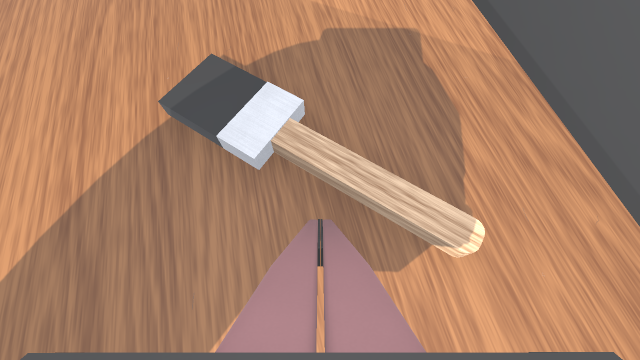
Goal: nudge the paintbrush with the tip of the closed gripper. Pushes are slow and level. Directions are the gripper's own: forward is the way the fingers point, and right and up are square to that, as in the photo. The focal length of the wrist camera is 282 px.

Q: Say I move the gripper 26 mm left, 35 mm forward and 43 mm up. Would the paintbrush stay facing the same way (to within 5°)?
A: Yes.

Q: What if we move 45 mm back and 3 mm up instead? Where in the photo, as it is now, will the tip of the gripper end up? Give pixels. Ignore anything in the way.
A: (320, 272)
